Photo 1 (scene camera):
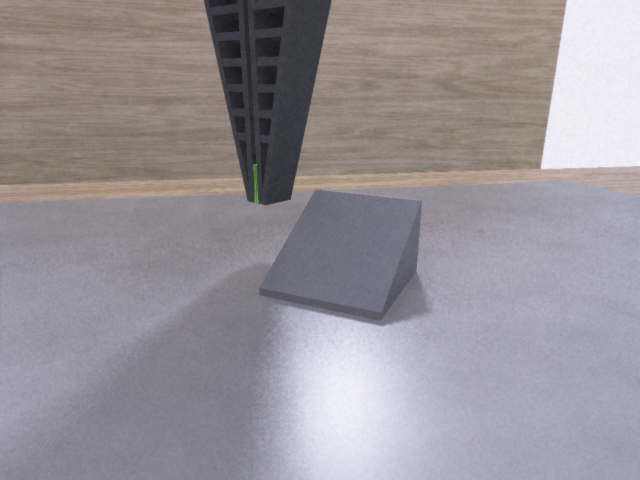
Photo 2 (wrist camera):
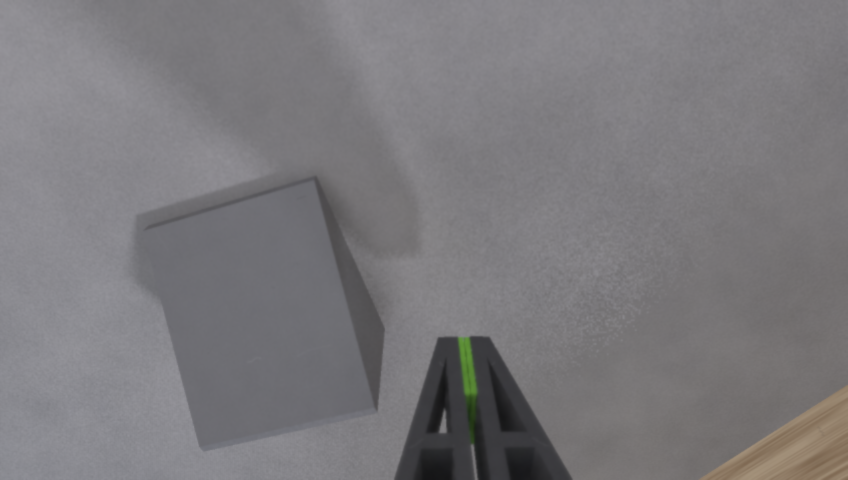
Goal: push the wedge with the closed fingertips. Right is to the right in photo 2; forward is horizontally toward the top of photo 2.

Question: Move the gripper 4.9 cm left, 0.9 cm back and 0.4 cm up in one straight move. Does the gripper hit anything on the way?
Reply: Yes

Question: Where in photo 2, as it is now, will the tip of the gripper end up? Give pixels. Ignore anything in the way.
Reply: [262, 399]

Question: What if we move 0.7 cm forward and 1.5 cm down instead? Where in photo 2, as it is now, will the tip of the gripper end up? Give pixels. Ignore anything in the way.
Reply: [458, 299]

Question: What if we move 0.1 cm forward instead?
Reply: [462, 359]

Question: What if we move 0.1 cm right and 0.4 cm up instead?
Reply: [466, 372]

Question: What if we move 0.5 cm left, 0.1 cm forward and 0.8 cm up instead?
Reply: [444, 382]

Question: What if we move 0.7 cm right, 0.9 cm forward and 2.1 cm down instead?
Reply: [482, 282]
